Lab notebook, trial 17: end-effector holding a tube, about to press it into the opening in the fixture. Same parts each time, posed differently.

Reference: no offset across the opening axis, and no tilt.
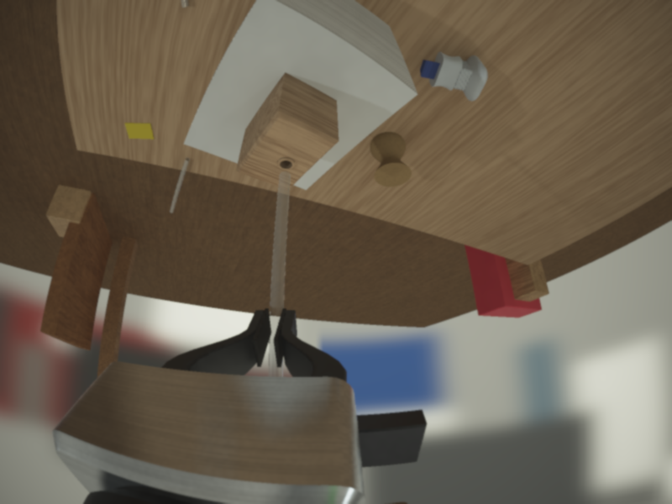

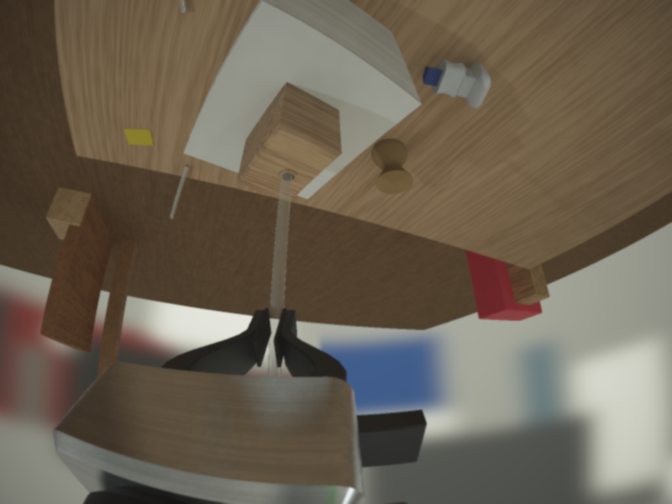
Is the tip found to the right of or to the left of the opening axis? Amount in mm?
0 mm

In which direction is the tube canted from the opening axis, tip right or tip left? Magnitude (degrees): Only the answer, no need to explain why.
right, 1 degree

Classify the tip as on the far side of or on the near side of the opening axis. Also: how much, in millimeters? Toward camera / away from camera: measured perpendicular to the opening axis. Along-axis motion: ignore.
near side, 1 mm

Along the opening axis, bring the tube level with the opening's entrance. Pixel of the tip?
(287, 175)

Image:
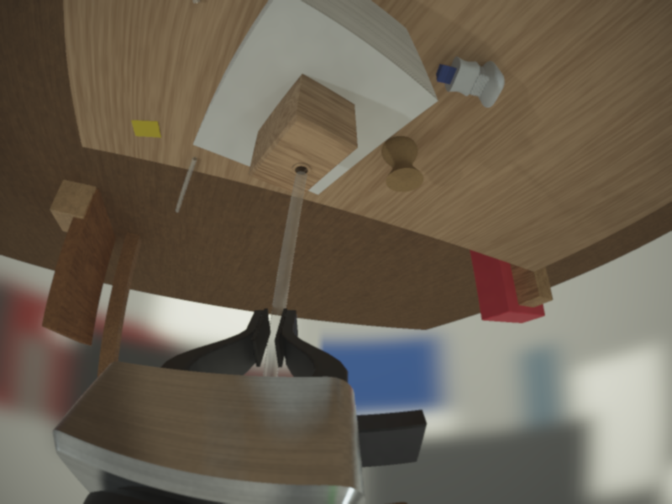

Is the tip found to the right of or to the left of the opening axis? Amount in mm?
0 mm

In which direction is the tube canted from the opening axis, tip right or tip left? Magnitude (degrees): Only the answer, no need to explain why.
right, 5 degrees

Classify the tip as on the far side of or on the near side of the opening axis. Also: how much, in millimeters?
far side, 3 mm

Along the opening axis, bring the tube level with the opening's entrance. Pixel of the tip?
(301, 173)

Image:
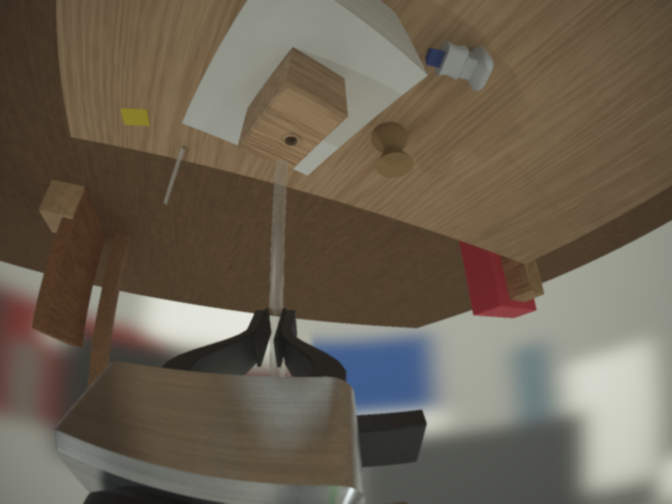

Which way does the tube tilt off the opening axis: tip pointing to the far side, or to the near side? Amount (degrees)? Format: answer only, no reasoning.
near side, 8 degrees

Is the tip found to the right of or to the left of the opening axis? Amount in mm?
left, 4 mm

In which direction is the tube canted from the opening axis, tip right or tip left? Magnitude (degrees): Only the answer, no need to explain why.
left, 2 degrees

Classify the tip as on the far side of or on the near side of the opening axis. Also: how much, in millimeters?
far side, 4 mm

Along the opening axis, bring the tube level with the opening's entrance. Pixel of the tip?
(283, 146)

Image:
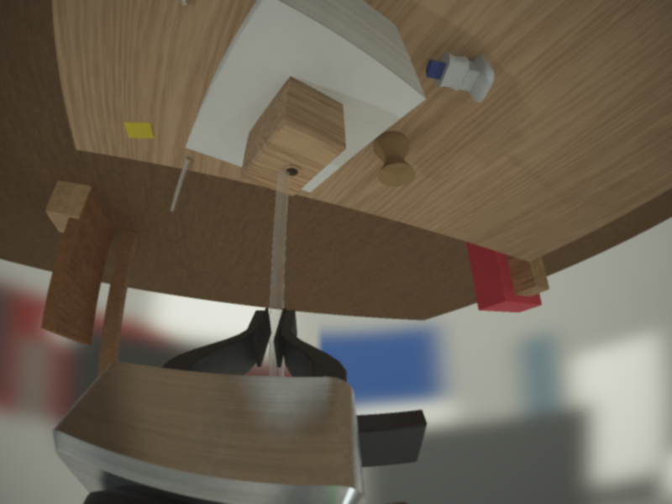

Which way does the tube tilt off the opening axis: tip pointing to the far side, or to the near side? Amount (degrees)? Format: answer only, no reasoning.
far side, 1 degree

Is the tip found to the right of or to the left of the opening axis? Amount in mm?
left, 4 mm

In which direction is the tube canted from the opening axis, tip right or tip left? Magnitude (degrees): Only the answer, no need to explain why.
0 degrees

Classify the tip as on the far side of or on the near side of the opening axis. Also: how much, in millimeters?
0 mm

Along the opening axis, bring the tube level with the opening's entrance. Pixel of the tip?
(284, 171)

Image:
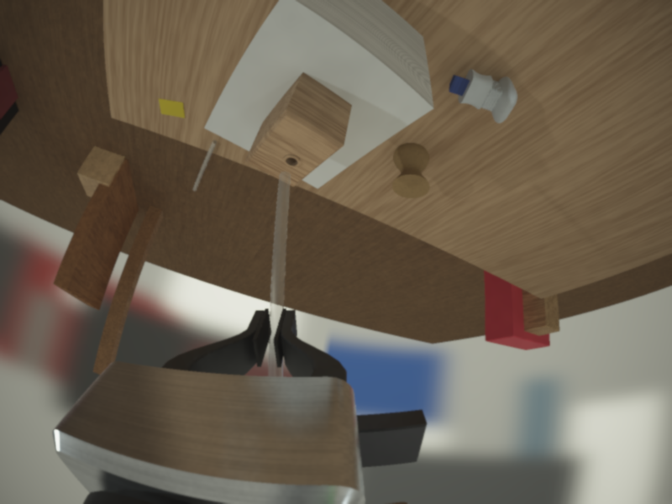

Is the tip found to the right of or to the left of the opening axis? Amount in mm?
left, 1 mm

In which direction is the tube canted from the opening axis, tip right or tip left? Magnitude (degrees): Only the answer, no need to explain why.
left, 10 degrees

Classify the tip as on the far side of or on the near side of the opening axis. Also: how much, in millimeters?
near side, 2 mm

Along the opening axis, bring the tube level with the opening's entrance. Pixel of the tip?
(290, 158)

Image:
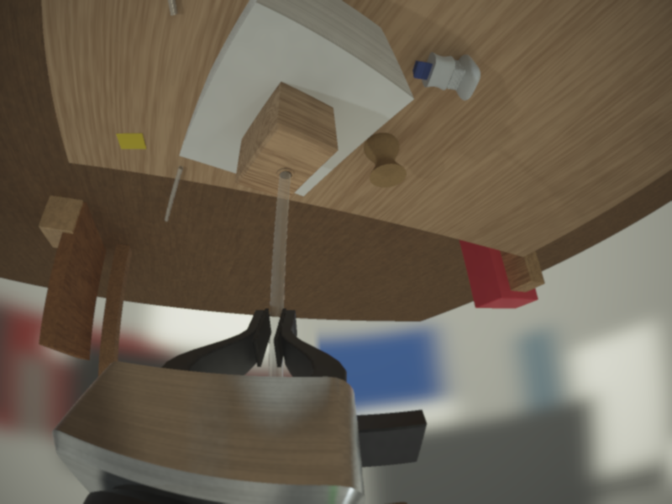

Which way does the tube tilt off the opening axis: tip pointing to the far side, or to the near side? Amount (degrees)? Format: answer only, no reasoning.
0 degrees

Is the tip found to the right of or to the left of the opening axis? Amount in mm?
0 mm

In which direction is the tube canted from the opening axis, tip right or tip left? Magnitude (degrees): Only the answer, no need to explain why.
right, 3 degrees

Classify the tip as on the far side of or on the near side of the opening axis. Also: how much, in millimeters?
near side, 3 mm

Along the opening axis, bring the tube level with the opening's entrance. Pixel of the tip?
(285, 171)

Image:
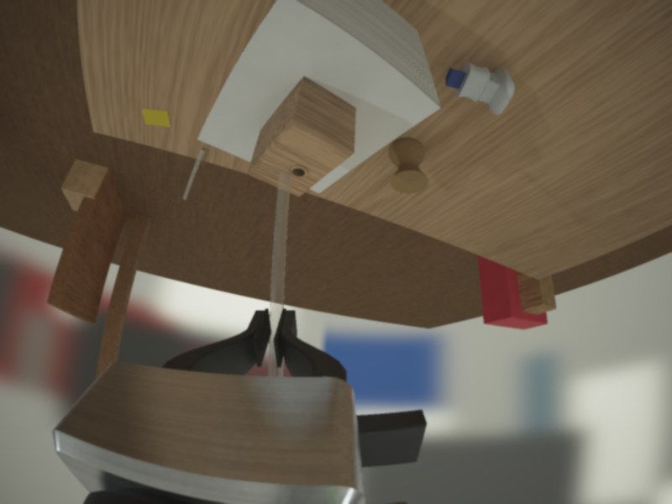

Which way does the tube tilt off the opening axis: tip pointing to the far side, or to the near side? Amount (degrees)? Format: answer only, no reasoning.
far side, 3 degrees

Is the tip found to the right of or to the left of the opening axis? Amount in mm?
left, 7 mm

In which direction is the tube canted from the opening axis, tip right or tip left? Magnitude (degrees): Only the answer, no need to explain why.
left, 5 degrees

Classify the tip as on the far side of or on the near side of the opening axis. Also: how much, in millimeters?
far side, 2 mm

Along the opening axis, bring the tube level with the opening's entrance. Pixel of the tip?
(285, 172)
